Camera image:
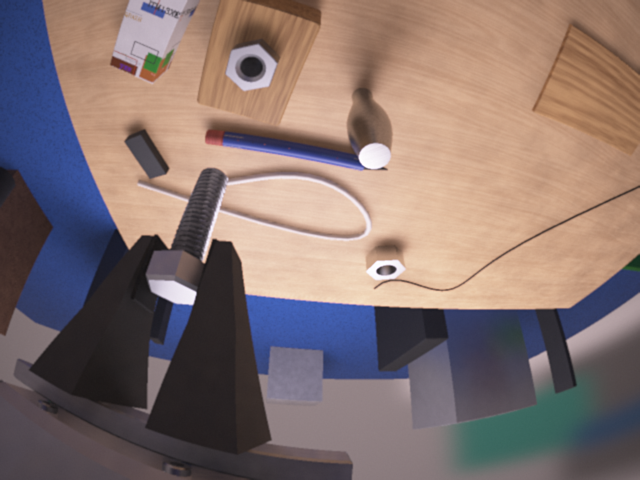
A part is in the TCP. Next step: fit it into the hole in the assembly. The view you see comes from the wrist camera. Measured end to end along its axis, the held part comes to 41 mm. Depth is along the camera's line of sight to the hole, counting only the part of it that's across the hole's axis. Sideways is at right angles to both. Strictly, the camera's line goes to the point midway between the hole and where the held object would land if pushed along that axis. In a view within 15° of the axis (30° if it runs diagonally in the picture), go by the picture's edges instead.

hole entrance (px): (250, 68)
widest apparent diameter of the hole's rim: 23 px
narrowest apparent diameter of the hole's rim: 21 px
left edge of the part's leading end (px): (200, 172)
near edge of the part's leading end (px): (218, 168)
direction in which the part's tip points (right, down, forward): [0.05, -0.82, 0.57]
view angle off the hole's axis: 23 degrees
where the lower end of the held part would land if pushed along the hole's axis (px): (253, 88)
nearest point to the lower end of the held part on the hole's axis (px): (205, 149)
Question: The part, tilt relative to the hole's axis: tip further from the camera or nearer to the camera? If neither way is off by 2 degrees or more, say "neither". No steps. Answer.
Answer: nearer
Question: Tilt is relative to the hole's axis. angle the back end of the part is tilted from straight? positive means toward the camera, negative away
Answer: -3°
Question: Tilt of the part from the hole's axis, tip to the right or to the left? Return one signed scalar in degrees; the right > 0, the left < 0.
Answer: 0
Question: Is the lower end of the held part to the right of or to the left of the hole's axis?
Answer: right
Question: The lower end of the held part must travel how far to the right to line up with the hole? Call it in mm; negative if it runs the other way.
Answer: -6
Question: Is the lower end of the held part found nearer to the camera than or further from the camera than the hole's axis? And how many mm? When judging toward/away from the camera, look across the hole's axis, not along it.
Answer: 9 mm further
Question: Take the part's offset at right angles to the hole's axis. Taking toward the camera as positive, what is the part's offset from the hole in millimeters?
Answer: -9 mm
